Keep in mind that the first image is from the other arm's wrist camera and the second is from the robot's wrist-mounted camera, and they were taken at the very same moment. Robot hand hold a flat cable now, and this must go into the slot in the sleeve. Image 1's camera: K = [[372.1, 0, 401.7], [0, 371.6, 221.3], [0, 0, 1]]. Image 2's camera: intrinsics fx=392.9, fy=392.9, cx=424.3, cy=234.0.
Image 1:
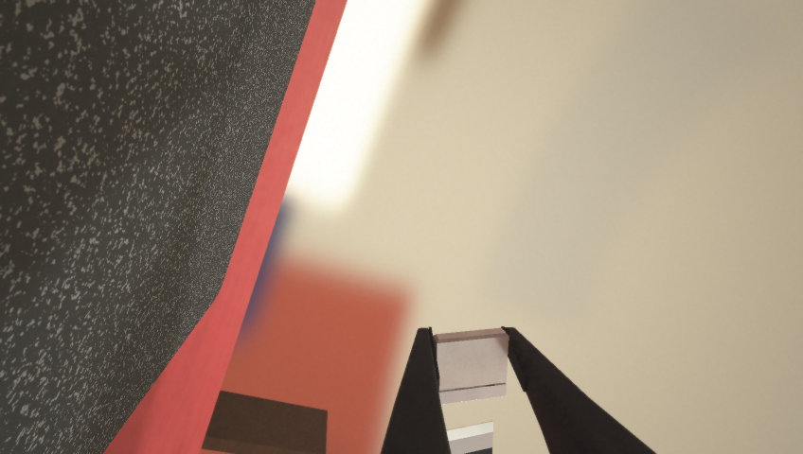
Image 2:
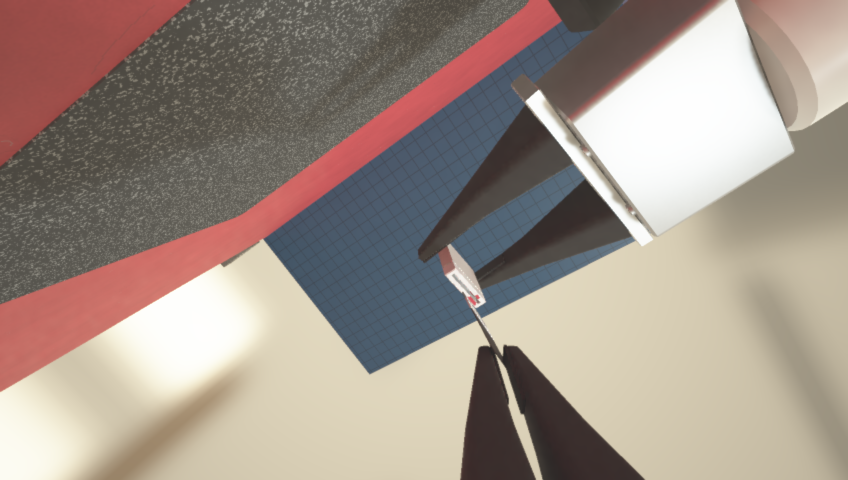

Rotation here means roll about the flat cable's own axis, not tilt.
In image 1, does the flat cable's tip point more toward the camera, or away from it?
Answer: toward
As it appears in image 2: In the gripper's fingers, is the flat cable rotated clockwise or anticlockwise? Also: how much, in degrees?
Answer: anticlockwise, 30 degrees
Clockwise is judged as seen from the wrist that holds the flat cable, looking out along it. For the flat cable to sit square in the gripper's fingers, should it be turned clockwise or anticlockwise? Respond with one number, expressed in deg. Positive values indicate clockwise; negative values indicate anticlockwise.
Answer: +30
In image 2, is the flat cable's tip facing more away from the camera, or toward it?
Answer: away
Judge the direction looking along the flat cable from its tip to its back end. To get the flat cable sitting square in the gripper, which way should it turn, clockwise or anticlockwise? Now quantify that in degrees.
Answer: anticlockwise, 30 degrees
